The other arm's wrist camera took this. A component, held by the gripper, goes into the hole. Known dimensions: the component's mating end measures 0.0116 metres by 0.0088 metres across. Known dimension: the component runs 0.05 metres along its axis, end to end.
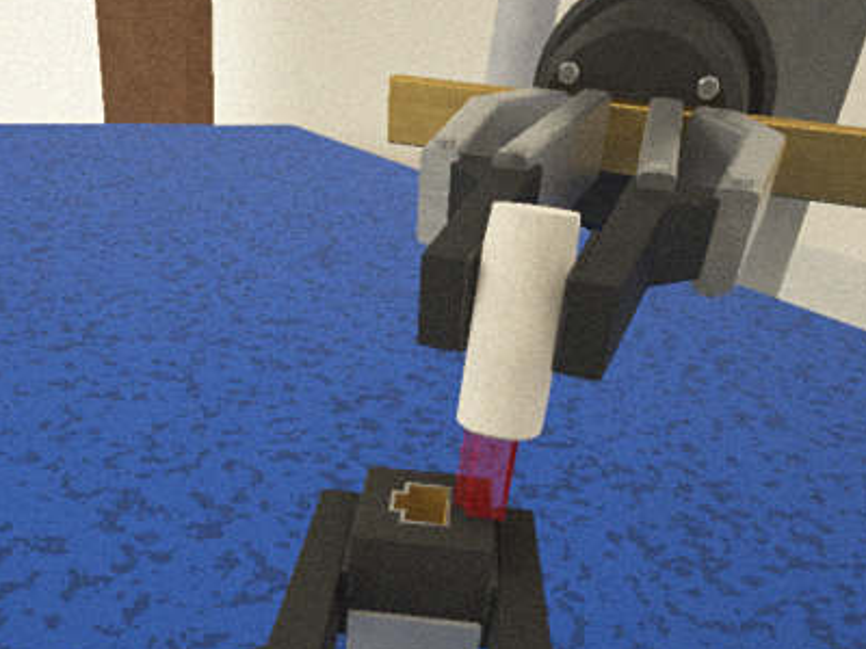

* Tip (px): (484, 505)
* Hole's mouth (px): (426, 504)
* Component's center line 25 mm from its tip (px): (508, 369)
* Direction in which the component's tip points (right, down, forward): [-0.11, 0.91, 0.41]
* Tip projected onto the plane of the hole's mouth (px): (484, 510)

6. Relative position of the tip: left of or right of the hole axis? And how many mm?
10.3 mm right

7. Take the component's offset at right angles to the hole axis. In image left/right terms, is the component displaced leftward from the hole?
No

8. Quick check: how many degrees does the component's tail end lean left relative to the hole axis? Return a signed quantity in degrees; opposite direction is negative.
-2

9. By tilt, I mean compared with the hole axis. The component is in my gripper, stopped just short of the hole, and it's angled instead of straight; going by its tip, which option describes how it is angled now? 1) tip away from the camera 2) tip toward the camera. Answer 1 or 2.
2
